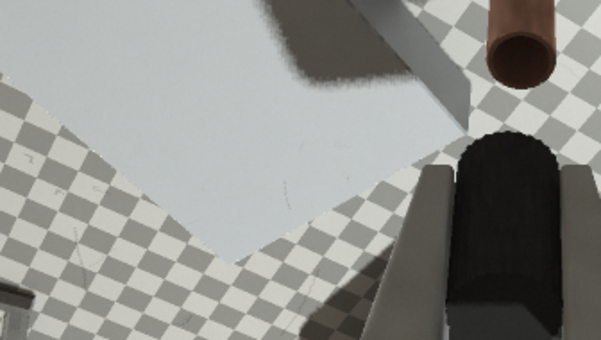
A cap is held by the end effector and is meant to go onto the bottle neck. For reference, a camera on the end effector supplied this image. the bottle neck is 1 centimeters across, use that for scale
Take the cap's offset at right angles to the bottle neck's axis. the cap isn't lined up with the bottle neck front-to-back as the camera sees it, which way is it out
back, away from the camera
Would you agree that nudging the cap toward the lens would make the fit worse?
No
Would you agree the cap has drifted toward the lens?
No
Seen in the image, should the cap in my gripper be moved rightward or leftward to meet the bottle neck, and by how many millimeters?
Rightward, 1.5 mm
